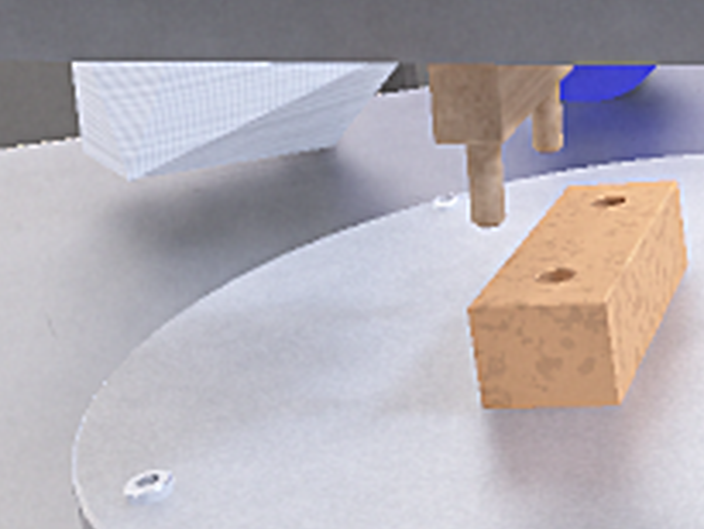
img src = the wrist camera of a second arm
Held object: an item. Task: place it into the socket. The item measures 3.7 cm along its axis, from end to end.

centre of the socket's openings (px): x=583, y=235
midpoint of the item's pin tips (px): x=520, y=183

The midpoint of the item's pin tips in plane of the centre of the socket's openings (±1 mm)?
no
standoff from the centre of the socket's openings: 10.4 mm
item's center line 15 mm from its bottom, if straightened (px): x=506, y=86
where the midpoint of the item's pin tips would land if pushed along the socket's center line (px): x=530, y=249

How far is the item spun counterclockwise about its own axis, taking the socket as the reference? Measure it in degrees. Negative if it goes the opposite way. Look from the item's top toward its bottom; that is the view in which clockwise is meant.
1.2

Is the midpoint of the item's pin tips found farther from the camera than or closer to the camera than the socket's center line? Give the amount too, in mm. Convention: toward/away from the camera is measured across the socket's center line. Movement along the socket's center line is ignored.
closer, 2.6 mm

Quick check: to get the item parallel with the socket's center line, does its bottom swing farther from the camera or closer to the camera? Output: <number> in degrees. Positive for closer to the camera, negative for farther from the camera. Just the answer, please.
2.8

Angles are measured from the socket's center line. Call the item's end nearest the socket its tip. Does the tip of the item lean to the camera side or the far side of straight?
It leans to the far side, by 2.8°.

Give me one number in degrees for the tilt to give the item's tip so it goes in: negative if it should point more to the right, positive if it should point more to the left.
-4.3°

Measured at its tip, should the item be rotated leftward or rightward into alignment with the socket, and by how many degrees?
Rightward, 4.3°
